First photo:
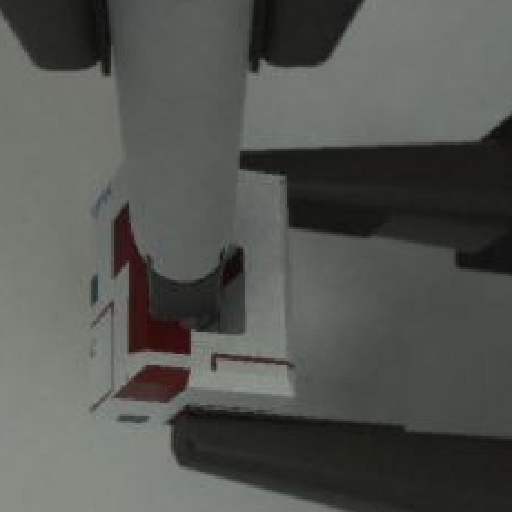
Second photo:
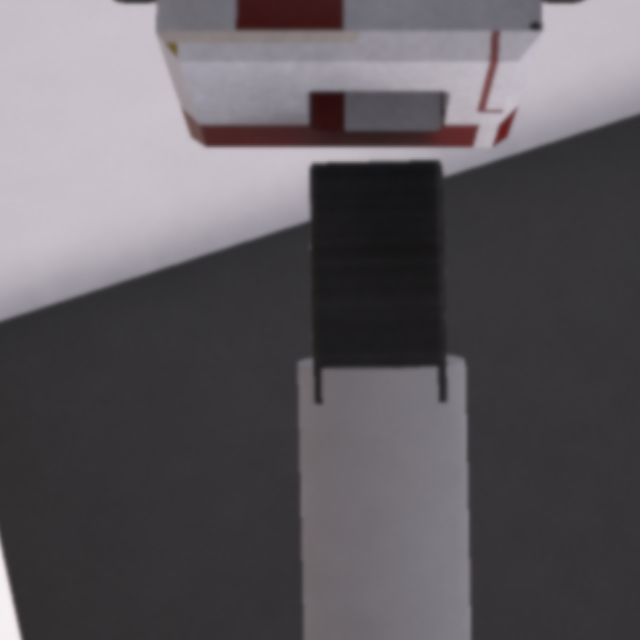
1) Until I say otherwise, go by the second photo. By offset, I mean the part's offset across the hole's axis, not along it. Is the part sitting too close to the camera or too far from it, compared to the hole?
Too far
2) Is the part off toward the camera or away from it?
away
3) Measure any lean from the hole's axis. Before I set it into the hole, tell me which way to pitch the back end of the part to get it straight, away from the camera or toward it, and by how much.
Toward the camera by 19°
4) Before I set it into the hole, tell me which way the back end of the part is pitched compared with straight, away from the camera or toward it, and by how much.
Away from the camera by 19°
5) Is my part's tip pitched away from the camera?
No.
